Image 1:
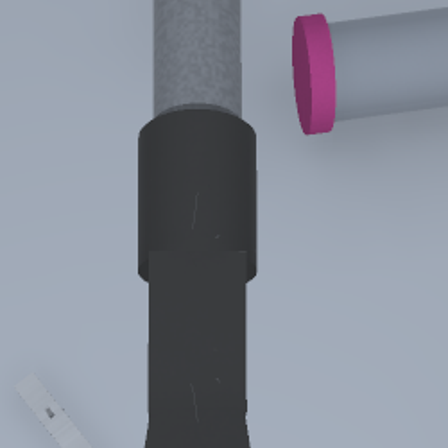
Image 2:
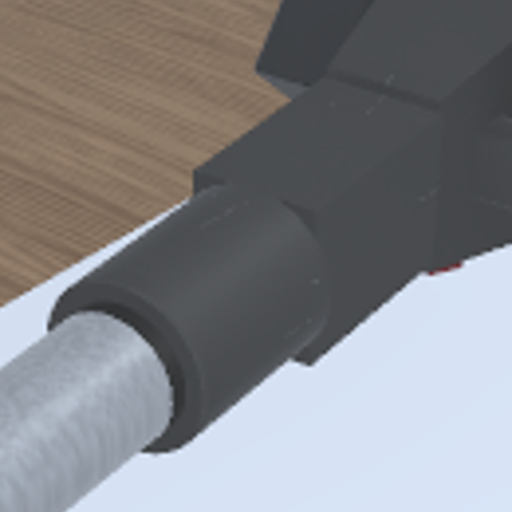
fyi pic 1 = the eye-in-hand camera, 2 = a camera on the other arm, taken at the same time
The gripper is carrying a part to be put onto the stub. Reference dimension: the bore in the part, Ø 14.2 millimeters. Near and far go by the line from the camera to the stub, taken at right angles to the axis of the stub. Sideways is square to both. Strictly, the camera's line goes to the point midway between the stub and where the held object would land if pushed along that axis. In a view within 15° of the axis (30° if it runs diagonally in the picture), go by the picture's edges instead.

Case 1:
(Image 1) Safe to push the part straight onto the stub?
Yes. It's lined up and straight, so guide it straight on.
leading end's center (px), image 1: [197, 137]
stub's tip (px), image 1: [197, 125]
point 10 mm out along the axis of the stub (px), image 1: [197, 187]
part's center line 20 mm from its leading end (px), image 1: [197, 261]
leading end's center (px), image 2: [123, 369]
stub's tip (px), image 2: [111, 378]
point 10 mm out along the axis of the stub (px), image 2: [172, 330]
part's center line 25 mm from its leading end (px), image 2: [270, 254]
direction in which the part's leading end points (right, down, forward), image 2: [-0.62, 0.47, -0.63]
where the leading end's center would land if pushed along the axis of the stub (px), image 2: [111, 378]
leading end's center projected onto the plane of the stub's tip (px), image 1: [197, 125]
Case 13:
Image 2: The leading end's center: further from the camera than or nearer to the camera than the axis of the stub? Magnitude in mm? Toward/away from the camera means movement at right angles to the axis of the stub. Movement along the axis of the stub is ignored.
0.0 mm
